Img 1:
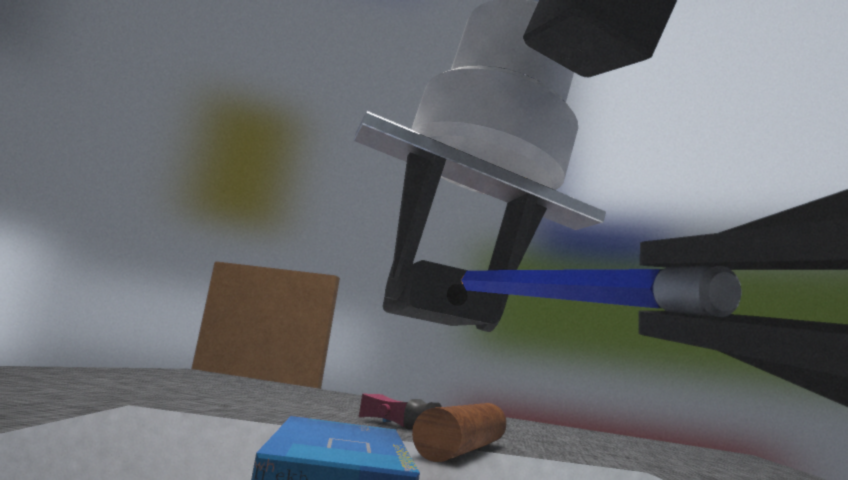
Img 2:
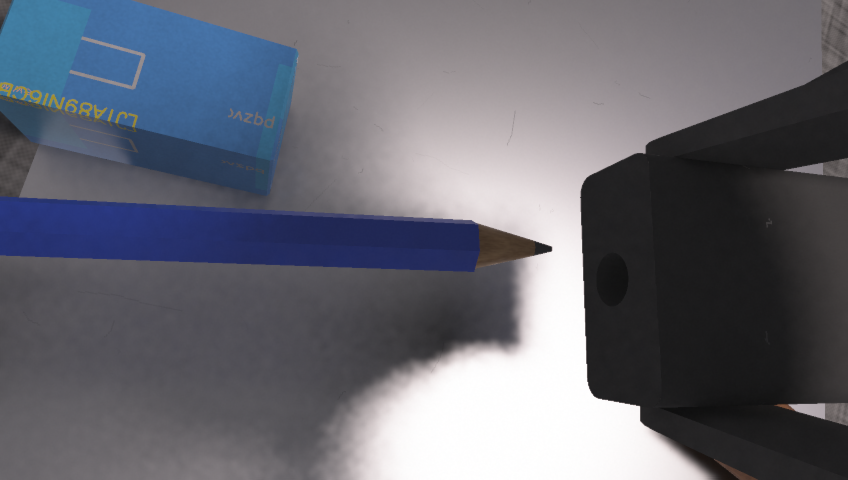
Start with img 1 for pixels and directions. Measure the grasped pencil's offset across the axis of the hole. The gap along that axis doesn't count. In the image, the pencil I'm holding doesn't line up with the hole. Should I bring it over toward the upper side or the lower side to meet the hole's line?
lower

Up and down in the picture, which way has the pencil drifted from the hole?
Up

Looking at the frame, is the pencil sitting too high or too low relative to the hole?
Too high

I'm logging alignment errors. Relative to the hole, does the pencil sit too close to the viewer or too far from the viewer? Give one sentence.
It sits too close to the viewer.

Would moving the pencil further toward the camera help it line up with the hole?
No

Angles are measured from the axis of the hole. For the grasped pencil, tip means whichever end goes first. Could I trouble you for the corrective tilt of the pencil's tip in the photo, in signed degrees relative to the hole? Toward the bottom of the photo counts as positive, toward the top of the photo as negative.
+6°

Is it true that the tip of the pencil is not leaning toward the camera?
Yes

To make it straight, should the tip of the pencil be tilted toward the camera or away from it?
The tip should be tilted 3° toward the camera.

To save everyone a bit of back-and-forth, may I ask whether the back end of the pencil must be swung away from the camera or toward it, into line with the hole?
Away
